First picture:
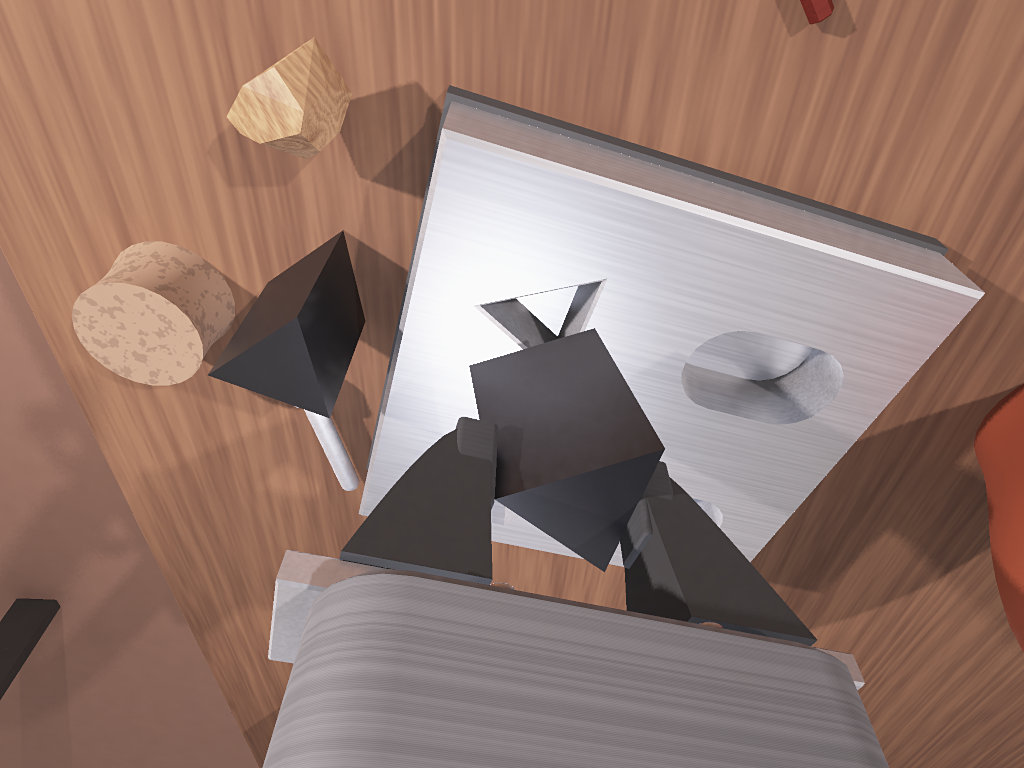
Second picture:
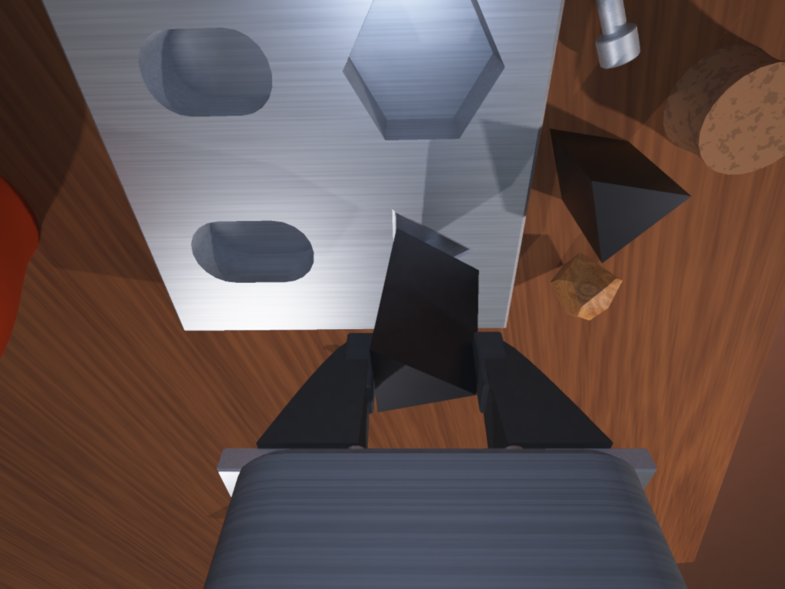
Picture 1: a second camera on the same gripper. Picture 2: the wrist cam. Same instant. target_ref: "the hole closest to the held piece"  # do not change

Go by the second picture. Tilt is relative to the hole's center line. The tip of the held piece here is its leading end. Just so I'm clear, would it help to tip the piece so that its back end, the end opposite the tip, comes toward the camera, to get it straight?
Yes
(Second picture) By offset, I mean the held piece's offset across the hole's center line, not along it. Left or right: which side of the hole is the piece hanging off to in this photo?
right
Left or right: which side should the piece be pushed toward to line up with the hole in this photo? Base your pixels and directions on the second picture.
left
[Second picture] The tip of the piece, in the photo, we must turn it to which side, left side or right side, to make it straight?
left
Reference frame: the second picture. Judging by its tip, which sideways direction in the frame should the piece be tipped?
Left
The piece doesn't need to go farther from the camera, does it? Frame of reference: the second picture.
Yes, it does.
